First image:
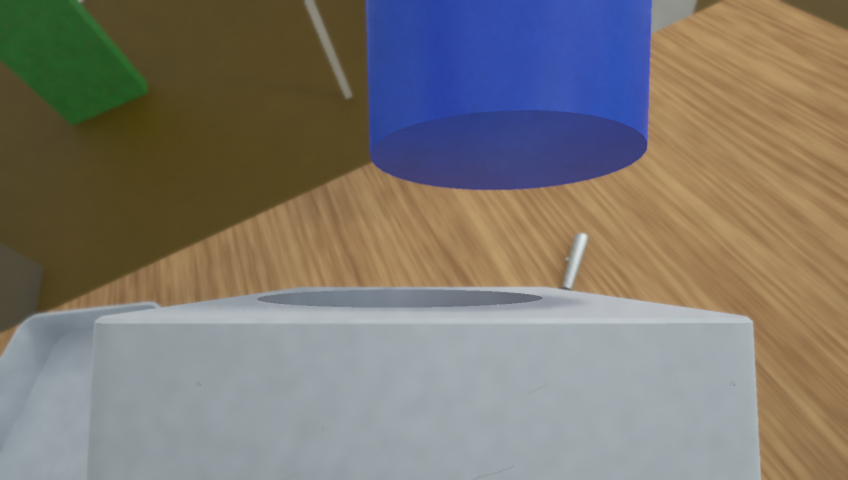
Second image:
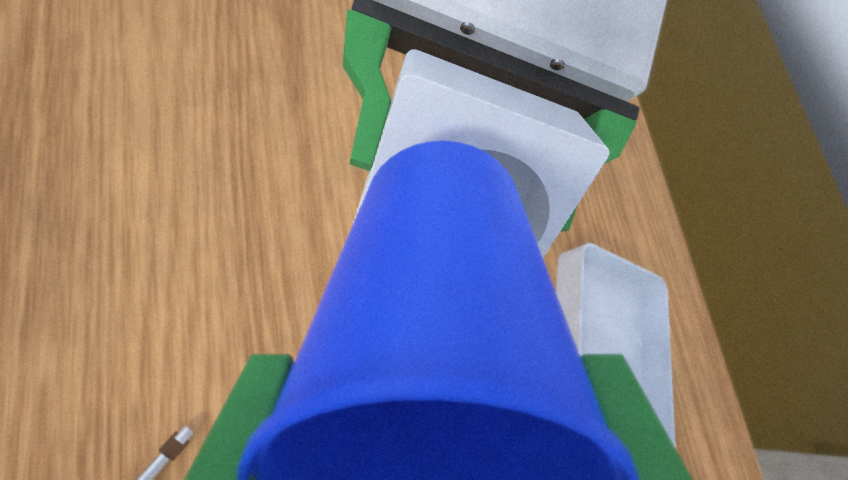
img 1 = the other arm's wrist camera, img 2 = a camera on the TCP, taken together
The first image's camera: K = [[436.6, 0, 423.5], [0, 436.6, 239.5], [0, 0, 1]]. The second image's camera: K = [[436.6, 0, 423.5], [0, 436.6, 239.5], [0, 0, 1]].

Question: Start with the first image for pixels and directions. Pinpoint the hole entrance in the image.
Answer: (402, 295)
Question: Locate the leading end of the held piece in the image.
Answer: (501, 162)
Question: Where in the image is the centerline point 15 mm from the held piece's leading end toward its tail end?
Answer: (501, 73)
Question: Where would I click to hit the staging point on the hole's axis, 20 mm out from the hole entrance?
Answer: (402, 187)
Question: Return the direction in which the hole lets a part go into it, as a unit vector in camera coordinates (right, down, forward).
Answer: [0.00, 1.00, -0.07]
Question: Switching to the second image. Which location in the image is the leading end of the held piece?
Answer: (441, 212)
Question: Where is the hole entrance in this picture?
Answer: (474, 218)
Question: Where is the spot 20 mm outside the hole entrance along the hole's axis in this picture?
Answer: (480, 253)
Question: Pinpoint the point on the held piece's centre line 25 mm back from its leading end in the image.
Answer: (440, 270)
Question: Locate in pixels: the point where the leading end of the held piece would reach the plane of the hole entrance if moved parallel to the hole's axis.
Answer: (440, 176)
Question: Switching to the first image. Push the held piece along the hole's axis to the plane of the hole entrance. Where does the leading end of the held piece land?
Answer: (503, 299)
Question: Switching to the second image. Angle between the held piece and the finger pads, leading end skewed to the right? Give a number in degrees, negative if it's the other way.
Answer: 2
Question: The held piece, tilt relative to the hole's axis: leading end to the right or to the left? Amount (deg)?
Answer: 2° right
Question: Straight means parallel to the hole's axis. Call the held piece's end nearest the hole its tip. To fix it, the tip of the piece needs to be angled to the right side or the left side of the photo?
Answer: It needs to be angled to the left side.
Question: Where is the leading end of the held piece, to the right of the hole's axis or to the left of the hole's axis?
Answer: left
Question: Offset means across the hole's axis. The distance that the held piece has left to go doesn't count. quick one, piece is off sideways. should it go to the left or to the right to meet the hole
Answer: to the right
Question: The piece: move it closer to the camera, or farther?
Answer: Farther
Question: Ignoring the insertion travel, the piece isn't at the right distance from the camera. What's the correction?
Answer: Move it farther from the camera.
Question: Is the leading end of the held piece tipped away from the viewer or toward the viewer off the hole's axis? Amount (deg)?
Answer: 1° toward
